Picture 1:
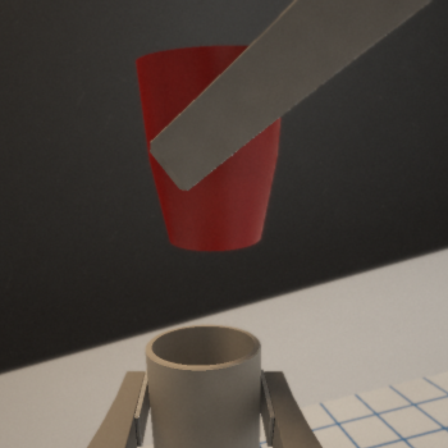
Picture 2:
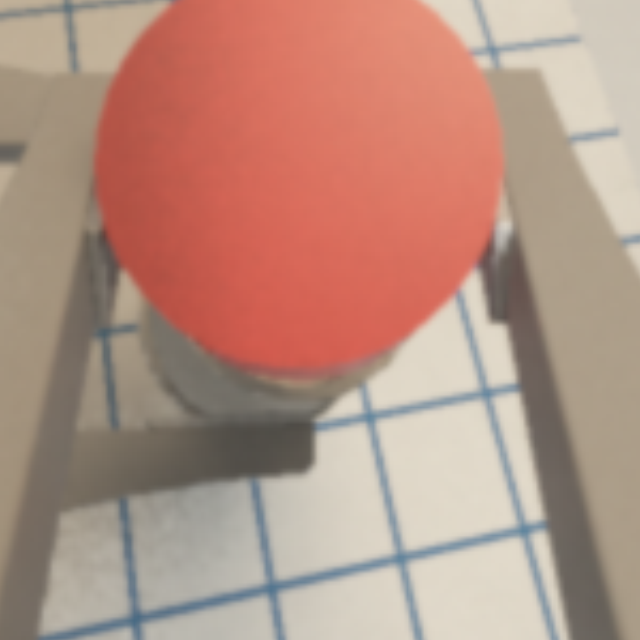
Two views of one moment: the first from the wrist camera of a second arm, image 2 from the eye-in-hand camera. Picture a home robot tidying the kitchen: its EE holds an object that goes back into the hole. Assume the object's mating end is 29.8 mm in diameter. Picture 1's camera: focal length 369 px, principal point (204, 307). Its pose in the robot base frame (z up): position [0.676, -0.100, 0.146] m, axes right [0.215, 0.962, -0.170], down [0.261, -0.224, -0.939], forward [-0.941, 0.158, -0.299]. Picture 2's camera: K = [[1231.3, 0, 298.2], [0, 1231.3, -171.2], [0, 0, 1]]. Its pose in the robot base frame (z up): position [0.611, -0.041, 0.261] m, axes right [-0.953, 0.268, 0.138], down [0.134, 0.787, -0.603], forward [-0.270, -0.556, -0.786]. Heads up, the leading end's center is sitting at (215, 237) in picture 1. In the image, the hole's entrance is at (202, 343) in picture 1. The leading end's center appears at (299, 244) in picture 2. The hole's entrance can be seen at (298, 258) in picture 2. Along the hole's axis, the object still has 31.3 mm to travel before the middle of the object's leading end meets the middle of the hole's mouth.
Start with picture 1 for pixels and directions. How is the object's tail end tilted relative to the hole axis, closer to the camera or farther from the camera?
Closer
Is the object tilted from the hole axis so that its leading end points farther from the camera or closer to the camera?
Farther
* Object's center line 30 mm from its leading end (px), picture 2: (298, 173)
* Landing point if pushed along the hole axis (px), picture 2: (259, 293)
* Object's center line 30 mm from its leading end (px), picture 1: (211, 104)
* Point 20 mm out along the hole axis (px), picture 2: (326, 225)
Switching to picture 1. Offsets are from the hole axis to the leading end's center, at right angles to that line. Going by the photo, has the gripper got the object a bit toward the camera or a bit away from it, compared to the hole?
A bit toward the camera, 5 mm.
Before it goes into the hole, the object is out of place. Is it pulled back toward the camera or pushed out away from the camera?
Pulled back
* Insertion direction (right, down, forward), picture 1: [0.03, 0.96, 0.29]
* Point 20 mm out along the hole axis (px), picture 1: (200, 276)
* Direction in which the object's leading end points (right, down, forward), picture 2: [0.00, 0.49, 0.87]
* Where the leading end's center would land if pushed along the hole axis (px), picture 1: (217, 349)
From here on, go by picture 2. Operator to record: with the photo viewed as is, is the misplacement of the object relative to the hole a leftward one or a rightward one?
Leftward
